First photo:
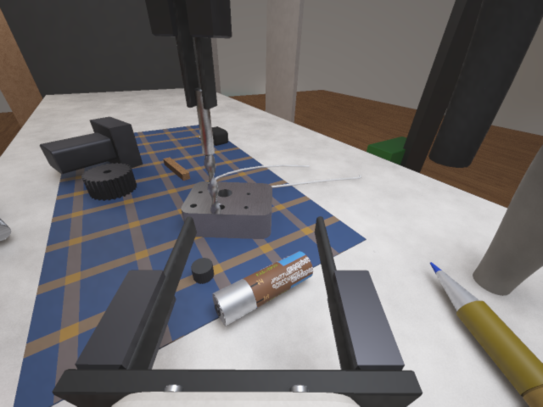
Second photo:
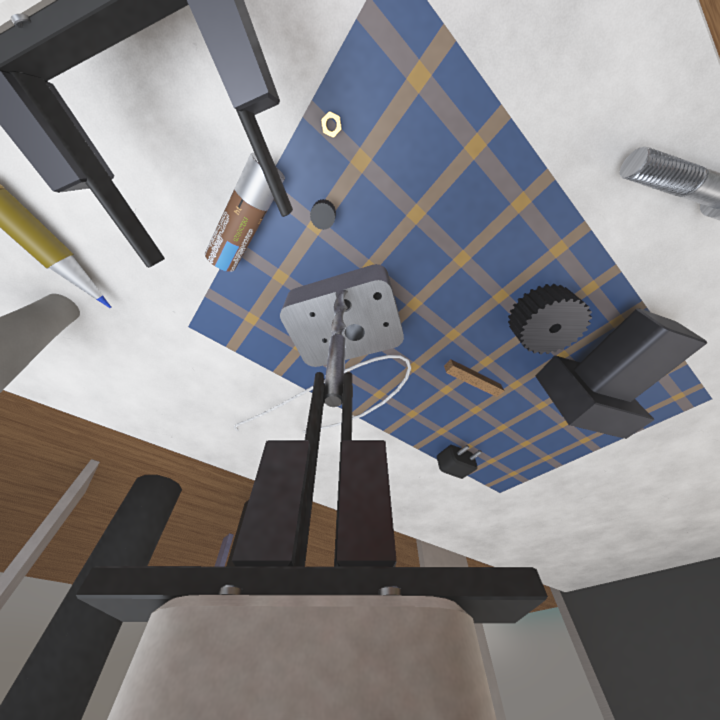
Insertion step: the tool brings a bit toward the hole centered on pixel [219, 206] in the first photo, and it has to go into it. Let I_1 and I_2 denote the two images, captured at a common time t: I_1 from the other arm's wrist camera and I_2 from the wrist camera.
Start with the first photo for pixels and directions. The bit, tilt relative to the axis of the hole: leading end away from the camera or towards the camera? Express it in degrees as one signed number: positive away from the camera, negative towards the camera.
0
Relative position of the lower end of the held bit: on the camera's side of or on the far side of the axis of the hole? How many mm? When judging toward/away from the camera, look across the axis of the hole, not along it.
camera's side, 9.1 mm
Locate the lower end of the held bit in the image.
(215, 212)
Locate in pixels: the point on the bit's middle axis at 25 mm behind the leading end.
(212, 187)
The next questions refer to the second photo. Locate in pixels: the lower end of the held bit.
(341, 292)
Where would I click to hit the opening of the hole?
(344, 305)
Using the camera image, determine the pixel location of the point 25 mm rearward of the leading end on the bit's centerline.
(340, 311)
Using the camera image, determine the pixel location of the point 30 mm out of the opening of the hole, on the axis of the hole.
(342, 329)
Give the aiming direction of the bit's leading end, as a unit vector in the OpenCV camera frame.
[0.00, -0.63, 0.78]
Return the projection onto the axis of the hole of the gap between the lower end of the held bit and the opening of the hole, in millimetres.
0.2 mm
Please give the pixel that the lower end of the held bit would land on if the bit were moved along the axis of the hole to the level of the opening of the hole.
(341, 292)
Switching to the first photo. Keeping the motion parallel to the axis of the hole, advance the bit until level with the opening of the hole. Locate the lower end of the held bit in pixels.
(215, 212)
